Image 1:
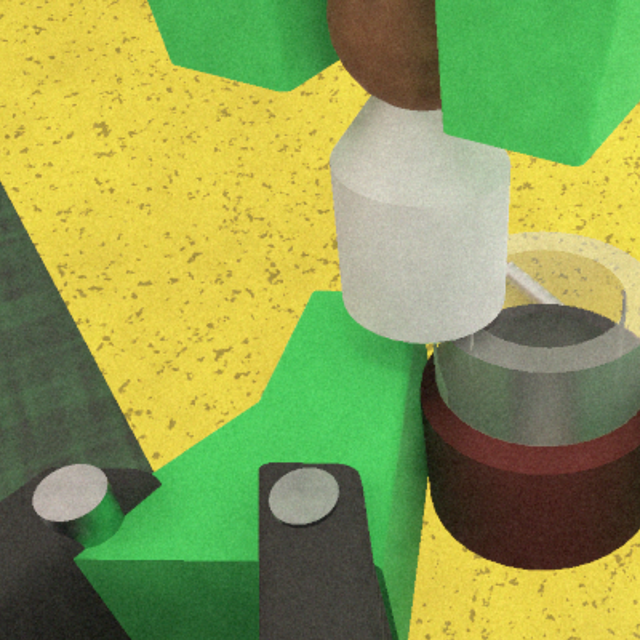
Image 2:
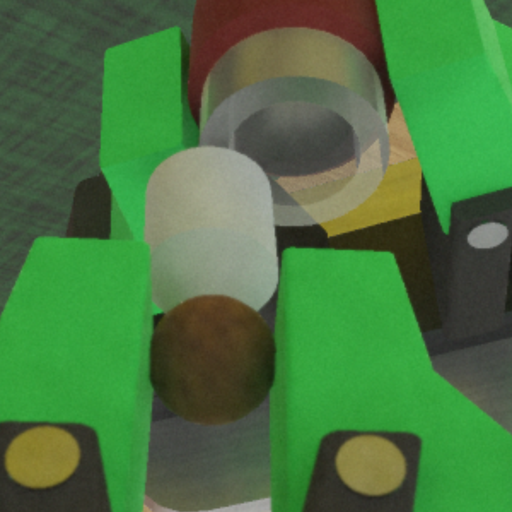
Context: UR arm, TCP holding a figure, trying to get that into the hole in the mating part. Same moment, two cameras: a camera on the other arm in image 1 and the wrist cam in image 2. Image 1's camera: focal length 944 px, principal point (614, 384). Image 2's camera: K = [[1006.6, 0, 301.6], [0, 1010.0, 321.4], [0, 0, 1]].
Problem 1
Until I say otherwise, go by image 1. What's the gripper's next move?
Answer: Tilt the figure's rear end 3° left, pivoting on its leading end. Move the figure 9.7 mm right. Then slide it straight in.
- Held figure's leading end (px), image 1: (425, 297)
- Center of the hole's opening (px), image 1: (546, 295)
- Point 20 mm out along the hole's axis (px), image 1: (549, 59)
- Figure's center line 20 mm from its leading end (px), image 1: (419, 53)
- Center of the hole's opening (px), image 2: (294, 156)
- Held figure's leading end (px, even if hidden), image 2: (209, 193)
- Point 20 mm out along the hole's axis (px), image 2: (300, 306)
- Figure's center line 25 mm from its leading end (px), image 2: (213, 384)
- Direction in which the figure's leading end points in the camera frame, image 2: [-0.08, -0.73, 0.68]
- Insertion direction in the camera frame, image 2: [-0.03, -0.75, 0.66]
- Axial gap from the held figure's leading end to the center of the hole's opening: 0.5 mm
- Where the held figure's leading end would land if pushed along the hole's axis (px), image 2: (209, 190)
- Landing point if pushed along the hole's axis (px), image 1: (425, 302)
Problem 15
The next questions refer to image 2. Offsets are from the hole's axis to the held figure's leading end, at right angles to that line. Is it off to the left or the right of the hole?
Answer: left
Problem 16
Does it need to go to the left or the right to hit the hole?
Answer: right
